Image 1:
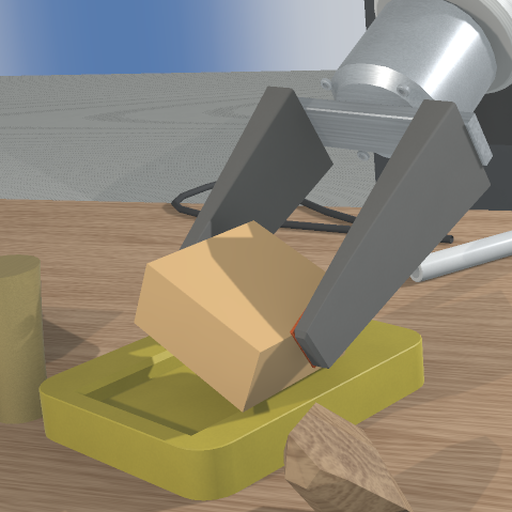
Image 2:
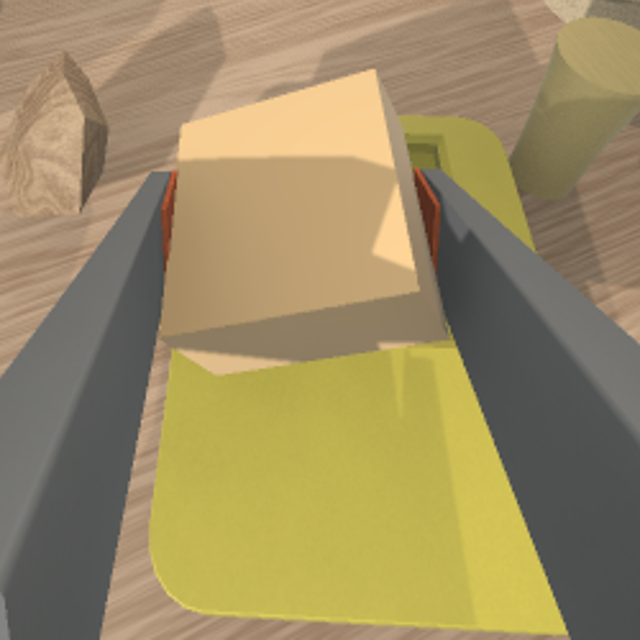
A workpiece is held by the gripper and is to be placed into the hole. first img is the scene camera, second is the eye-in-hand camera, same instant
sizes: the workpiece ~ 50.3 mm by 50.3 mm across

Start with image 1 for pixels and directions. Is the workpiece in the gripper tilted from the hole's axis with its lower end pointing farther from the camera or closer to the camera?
farther

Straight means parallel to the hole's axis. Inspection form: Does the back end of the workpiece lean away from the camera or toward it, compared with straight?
The back end leans 19° toward the camera.

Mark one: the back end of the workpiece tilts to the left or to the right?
right

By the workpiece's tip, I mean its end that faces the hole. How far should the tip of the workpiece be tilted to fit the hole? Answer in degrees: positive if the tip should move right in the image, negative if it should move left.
+16°

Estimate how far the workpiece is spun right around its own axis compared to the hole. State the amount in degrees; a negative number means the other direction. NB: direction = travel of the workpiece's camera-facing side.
3

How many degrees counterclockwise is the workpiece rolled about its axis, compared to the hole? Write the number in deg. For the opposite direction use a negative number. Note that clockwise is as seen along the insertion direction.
3
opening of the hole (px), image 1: (197, 380)
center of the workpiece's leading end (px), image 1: (240, 339)
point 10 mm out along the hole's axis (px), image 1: (194, 352)
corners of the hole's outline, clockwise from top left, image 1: (81, 390), (202, 337), (313, 370), (191, 431)
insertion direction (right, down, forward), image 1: [0.08, 0.96, 0.26]
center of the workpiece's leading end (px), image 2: (316, 241)
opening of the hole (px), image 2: (351, 223)
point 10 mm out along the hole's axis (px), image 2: (355, 204)
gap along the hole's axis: 12.9 mm
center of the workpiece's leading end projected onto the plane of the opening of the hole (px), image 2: (313, 265)
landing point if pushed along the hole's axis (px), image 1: (244, 375)

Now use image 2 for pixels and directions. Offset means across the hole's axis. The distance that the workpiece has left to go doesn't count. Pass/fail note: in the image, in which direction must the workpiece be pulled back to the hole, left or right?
Right

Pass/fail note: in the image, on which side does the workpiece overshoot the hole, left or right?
Left
